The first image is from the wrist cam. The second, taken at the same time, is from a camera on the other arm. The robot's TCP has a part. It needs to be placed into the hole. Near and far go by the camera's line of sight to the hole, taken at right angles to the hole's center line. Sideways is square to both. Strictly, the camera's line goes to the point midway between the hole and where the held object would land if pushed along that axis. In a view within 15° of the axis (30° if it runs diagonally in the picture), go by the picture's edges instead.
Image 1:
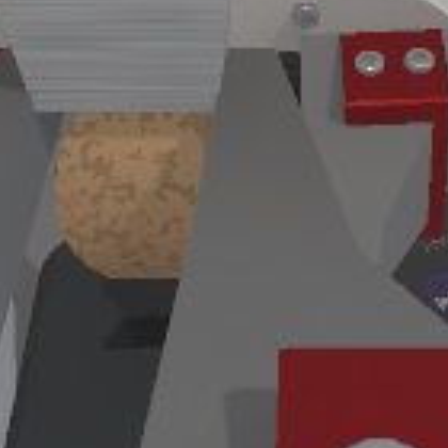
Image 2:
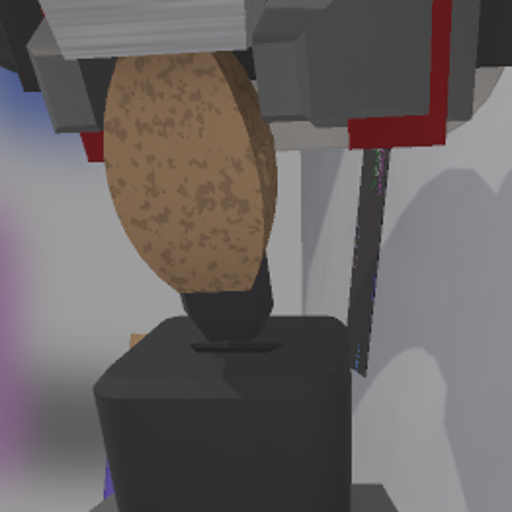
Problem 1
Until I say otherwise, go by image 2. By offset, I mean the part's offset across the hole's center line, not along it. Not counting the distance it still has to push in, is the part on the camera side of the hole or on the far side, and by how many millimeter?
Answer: On the camera side, 2 mm.

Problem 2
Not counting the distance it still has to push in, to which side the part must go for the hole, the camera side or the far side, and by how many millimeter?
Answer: To the far side, 2 mm.

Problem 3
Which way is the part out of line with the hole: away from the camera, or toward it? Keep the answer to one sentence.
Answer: It is out of line toward the camera.

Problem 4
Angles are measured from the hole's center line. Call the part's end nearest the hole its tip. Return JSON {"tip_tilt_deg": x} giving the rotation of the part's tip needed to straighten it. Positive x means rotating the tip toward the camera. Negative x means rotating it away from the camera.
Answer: {"tip_tilt_deg": 12}

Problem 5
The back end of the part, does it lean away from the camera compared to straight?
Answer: No

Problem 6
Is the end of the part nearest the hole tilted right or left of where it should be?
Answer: right
